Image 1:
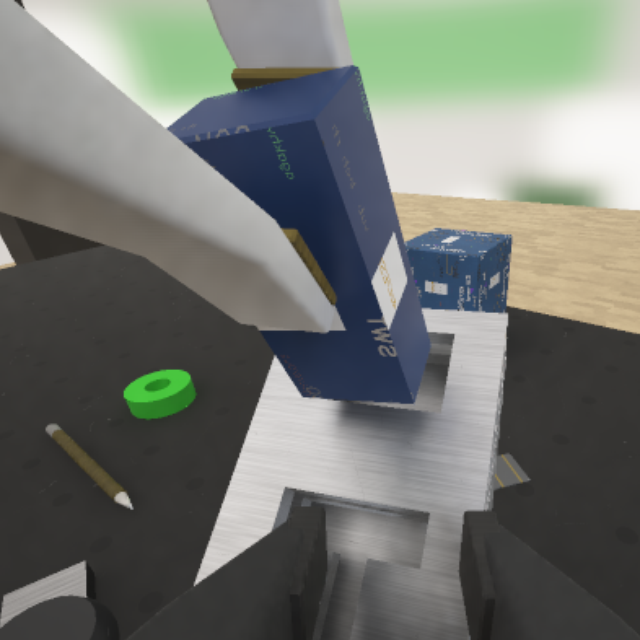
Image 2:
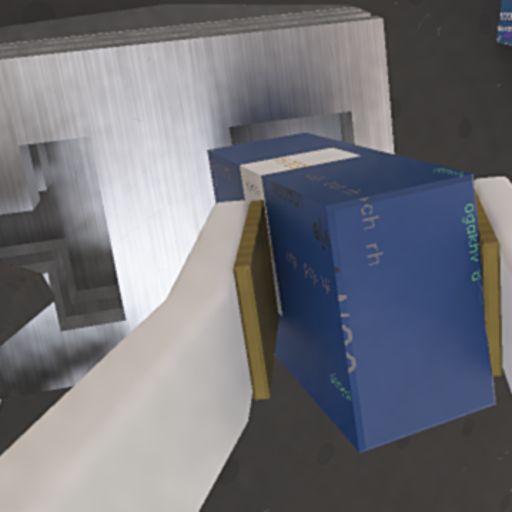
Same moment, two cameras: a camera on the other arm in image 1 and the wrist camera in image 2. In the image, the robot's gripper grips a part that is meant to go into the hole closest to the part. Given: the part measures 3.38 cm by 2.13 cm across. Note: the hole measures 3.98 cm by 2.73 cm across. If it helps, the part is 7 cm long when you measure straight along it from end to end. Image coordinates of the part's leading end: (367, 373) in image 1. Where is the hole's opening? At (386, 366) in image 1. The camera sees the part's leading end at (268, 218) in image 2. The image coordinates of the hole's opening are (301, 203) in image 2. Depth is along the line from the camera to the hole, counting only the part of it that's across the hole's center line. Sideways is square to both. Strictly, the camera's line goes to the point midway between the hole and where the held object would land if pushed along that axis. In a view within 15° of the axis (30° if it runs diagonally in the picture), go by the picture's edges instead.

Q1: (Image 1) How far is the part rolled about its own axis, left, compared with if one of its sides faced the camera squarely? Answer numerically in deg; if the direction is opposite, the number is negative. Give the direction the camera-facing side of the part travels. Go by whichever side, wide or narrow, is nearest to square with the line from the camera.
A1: +35
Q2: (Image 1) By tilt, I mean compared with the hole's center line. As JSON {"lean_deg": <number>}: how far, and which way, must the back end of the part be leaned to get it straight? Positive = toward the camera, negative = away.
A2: {"lean_deg": 15}
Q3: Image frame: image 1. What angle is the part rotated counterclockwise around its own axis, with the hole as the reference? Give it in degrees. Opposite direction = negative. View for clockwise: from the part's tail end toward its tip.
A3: 0
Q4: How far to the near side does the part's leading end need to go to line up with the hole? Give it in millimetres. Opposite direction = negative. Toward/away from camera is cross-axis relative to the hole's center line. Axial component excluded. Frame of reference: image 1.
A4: -5.7
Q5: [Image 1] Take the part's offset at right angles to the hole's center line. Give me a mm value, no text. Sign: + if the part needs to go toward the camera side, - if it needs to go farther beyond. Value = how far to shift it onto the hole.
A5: -5.7
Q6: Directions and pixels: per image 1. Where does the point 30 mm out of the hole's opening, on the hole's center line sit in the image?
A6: (361, 311)
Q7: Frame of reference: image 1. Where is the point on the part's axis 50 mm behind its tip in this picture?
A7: (297, 212)
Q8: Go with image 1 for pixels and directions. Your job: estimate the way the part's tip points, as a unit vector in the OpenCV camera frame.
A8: [0.24, 0.63, 0.74]
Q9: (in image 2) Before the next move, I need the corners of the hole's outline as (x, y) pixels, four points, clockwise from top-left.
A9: (228, 126), (351, 111), (367, 273), (252, 292)
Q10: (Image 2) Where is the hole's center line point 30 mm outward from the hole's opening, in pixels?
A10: (318, 251)
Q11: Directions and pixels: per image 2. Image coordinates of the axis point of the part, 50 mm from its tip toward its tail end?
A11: (360, 276)
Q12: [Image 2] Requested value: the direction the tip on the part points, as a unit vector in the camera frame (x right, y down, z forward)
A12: [-0.42, -0.12, 0.90]
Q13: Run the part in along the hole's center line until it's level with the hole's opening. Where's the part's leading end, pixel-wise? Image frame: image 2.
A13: (265, 203)
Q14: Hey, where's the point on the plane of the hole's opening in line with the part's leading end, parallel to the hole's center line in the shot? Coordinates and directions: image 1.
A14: (376, 388)
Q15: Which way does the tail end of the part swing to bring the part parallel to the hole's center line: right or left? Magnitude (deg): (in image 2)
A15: Left, 14°
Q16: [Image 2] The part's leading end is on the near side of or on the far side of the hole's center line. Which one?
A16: Near side
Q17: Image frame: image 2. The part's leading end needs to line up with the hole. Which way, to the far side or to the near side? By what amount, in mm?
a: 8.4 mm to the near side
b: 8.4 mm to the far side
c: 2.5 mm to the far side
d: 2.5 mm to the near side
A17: c
